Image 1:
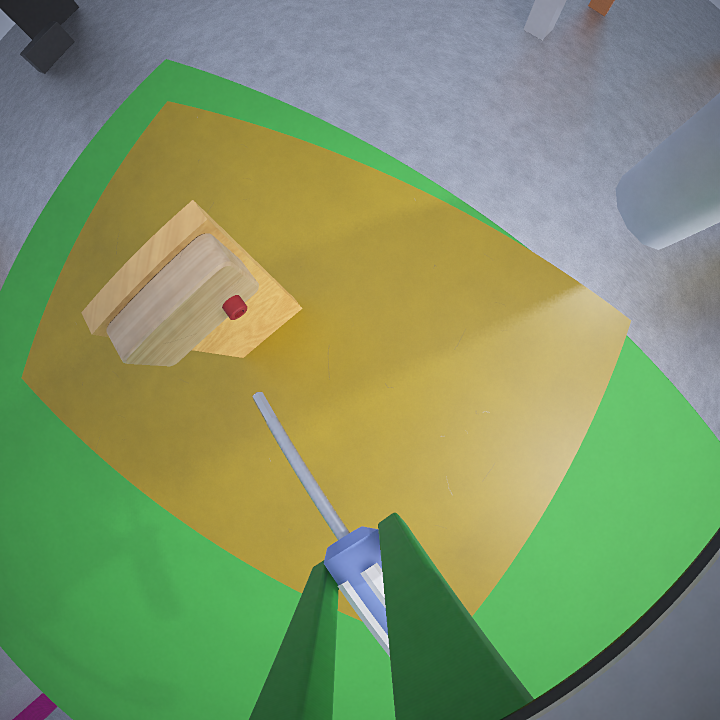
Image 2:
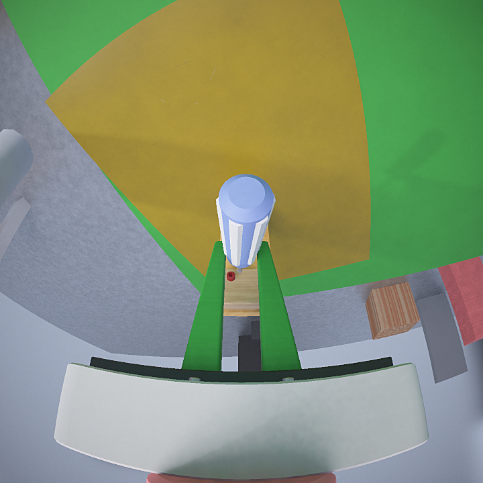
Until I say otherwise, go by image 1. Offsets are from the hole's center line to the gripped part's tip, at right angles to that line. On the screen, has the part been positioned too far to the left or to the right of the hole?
It has been positioned too far to the left.
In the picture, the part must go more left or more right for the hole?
More right
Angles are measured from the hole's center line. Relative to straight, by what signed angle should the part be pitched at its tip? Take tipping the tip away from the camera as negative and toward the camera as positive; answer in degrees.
+20°
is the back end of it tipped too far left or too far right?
left
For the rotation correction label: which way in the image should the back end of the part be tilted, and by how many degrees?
Right, 6°
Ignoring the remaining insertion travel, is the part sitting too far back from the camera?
No.
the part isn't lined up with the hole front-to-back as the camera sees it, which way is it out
forward, toward the camera
